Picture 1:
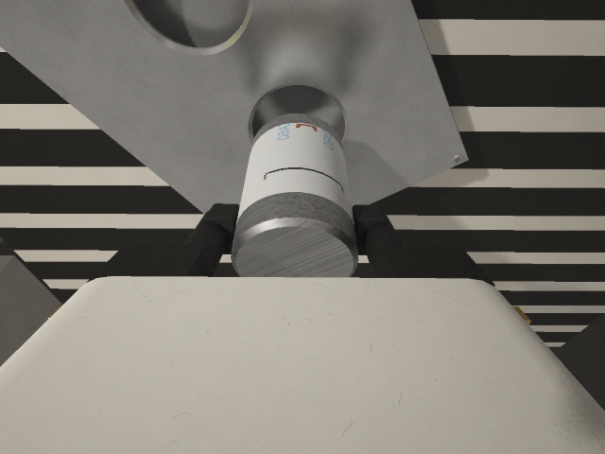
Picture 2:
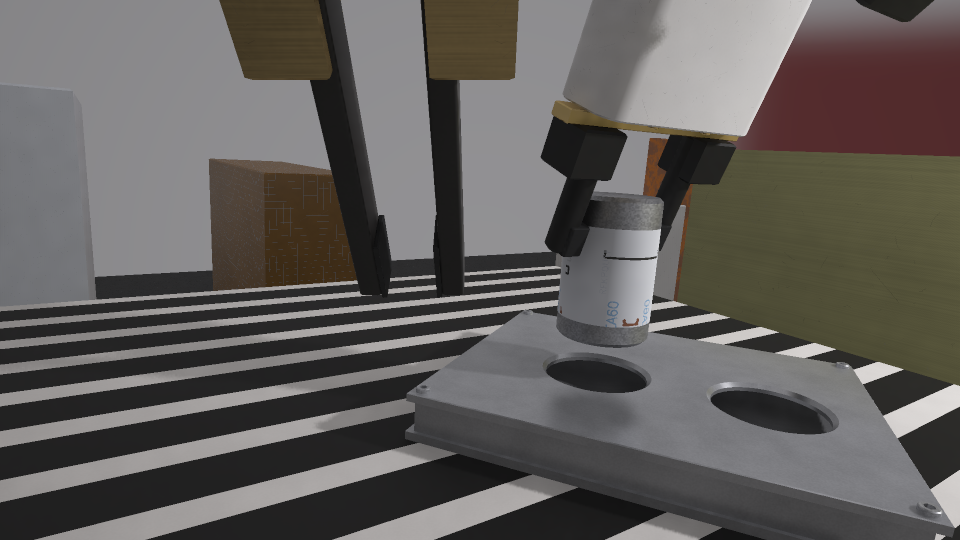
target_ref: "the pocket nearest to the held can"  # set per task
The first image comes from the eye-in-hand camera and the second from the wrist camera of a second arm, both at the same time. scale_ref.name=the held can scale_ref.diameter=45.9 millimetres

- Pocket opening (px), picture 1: (298, 133)
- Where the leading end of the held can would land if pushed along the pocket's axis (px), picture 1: (297, 133)
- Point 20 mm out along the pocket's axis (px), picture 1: (298, 153)
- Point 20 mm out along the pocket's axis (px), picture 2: (600, 333)
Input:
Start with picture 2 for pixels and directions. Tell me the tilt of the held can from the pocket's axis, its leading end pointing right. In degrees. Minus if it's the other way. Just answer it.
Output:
+0.1
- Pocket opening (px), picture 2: (596, 370)
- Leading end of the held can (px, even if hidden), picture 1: (297, 153)
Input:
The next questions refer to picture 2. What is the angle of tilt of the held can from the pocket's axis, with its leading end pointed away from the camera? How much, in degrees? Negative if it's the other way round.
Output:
-0.1
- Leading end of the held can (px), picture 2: (600, 334)
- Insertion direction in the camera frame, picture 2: [-0.06, 0.98, 0.20]
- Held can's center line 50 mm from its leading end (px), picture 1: (295, 224)
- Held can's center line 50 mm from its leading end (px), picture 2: (611, 237)
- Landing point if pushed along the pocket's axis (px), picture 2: (596, 370)
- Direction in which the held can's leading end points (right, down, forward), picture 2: [-0.06, 0.98, 0.20]
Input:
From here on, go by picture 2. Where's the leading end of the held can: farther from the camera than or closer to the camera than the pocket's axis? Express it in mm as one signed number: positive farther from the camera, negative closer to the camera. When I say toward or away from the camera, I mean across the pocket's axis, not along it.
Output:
+0.2
